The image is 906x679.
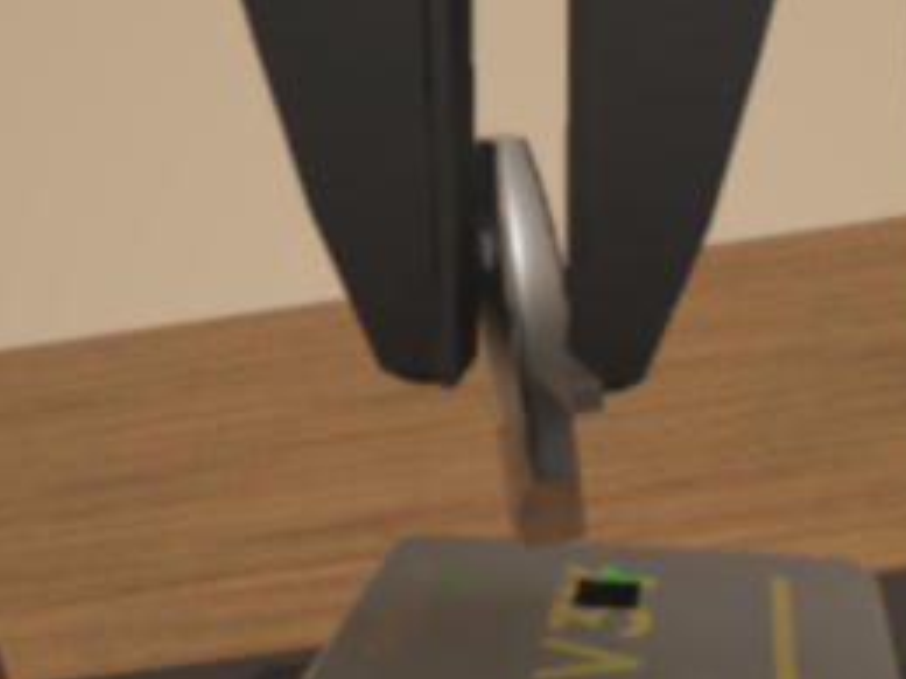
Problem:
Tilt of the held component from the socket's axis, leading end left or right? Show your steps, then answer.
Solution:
Leading end at [547, 533]
20 mm back along its center line: [516, 264]
If it were straight, that would be at [548, 265]
The difference has a component of 32.4 px left
At about 14.6 px/mm, that's 32.4 / 14.6 = 2.2 mm
Its tail end leans asin(2.2 / 20) = 6° that way, so its leading end points right
Final answer: Right
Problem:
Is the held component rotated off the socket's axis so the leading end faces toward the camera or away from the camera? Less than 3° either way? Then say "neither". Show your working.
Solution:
Leading end at [547, 533]
20 mm back along its center line: [516, 264]
If it were straight, that would be at [548, 265]
The difference has a component of 2.0 px away from the camera
At about 3.1 px/mm, that's 2.0 / 3.1 = 0.6 mm
Its tail end leans asin(0.6 / 20) = 2° that way, so its leading end points toward the camera
Final answer: neither
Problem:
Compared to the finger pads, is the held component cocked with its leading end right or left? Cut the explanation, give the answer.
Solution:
Right
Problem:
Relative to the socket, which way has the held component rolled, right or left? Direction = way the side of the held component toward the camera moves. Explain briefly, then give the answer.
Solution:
Across its leading end, its midline runs from [516, 539] to [578, 527]
Matched to the socket, that would run from [516, 534] to [579, 531]
So it's rolled about 22° right
Final answer: Right
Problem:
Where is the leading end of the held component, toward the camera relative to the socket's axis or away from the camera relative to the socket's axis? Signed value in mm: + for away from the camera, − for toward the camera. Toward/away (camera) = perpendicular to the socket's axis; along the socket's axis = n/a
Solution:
-0.3
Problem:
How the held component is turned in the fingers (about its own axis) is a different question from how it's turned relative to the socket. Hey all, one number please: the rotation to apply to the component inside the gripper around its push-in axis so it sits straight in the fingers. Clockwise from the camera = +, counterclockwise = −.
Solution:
22°
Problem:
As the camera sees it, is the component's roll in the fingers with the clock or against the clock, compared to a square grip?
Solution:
against the clock
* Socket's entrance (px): [607, 594]
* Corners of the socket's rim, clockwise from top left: [578, 577], [642, 581], [637, 611], [570, 607]
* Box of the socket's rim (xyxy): [570, 577, 642, 611]
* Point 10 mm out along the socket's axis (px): [609, 470]
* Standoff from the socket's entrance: 5.1 mm
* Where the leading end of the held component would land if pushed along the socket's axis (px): [547, 595]
